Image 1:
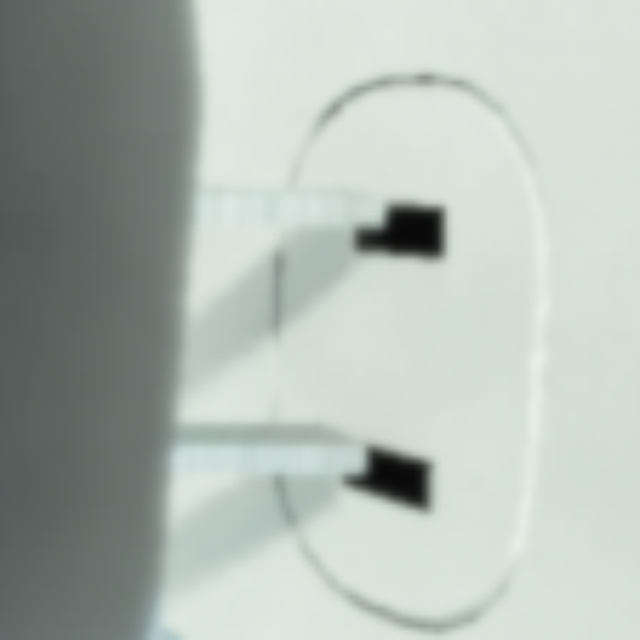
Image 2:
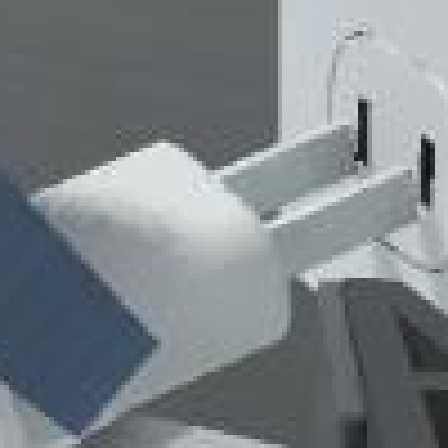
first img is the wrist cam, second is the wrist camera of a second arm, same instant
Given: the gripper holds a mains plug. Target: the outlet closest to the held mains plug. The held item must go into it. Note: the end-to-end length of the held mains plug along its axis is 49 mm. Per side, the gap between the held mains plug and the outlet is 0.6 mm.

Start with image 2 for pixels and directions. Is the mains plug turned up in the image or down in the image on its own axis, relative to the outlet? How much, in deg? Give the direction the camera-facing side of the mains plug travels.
2.2° down
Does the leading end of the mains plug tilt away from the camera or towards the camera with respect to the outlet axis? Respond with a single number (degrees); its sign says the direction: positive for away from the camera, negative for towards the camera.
-6.3
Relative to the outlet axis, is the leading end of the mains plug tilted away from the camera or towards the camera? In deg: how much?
6.3° towards
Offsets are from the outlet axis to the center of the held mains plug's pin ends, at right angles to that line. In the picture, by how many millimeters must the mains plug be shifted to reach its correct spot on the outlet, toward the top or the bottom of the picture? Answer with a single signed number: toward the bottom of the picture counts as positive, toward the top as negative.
-1.3 mm
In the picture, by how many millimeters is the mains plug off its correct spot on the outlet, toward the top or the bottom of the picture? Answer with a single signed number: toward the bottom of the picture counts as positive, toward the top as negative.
+1.3 mm
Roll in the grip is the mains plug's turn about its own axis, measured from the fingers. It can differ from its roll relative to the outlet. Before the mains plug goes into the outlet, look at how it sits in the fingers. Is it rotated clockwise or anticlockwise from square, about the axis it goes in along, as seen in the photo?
It's rotated clockwise from square.
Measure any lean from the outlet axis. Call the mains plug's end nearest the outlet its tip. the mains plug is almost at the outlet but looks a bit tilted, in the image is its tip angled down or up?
its tip is angled up.
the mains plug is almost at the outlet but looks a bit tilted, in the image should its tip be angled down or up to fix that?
its tip should be angled down.
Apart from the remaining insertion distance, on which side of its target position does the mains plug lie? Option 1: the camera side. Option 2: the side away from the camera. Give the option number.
2
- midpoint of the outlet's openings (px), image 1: (392, 353)
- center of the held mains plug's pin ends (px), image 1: (357, 328)
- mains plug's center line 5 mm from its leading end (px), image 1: (264, 328)
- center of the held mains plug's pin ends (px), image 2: (382, 167)
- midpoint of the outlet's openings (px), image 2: (394, 152)
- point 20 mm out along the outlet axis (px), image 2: (222, 187)
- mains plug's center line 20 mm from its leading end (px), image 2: (214, 240)
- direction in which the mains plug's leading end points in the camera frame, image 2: [0.87, -0.39, 0.29]
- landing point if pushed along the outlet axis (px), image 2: (388, 166)
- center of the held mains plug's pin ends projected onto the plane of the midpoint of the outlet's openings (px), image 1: (369, 327)
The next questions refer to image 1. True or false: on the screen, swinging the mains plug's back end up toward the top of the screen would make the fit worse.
True
